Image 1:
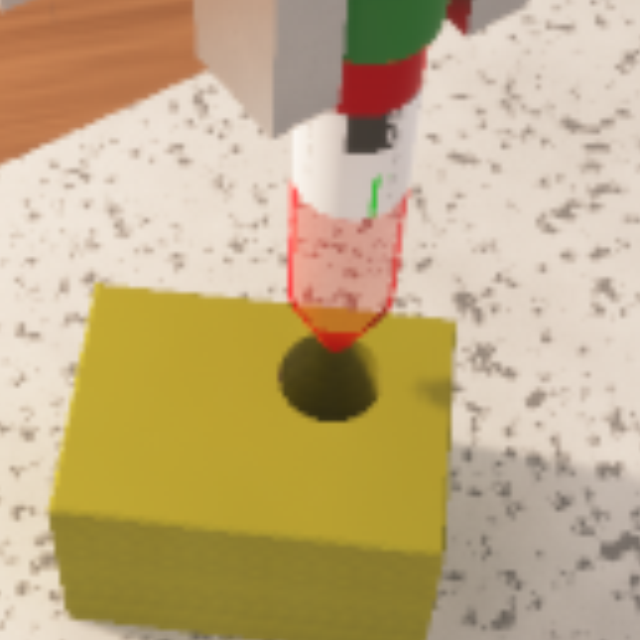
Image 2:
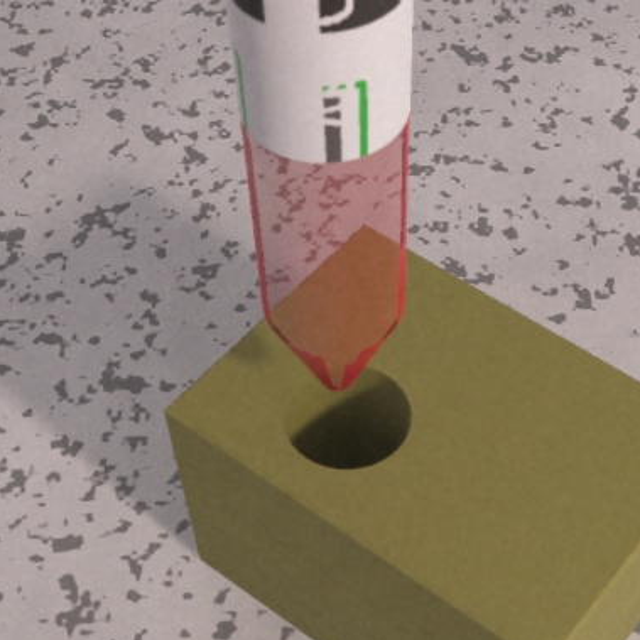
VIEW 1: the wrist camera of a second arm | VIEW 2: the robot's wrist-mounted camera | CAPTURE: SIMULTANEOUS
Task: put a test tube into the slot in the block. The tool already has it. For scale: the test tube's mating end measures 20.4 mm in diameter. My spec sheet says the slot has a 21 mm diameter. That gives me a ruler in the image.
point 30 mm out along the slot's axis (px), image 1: (337, 293)
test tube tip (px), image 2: (337, 377)
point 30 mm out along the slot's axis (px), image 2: (342, 292)
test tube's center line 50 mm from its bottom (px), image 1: (350, 185)
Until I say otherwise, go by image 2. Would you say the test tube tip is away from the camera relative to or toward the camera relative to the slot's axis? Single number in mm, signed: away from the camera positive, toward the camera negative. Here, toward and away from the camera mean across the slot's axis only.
-0.9
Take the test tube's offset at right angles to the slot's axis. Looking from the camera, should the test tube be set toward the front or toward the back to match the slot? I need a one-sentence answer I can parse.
It should be set toward the back.
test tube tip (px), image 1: (336, 340)
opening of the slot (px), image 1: (330, 376)
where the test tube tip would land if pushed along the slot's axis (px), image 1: (333, 370)
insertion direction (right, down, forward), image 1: [-0.01, 0.62, 0.79]
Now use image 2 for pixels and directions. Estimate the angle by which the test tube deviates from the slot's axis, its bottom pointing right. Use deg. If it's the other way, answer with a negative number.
0
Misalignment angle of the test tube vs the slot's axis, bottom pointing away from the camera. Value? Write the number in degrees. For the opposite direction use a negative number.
0
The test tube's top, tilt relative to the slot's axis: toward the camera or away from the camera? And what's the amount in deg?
0°
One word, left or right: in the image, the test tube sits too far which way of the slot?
left
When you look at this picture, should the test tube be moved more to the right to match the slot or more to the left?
right
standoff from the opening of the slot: 11.3 mm
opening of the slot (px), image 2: (347, 415)
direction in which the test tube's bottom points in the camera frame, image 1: [-0.01, 0.62, 0.79]
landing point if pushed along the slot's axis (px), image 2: (339, 420)
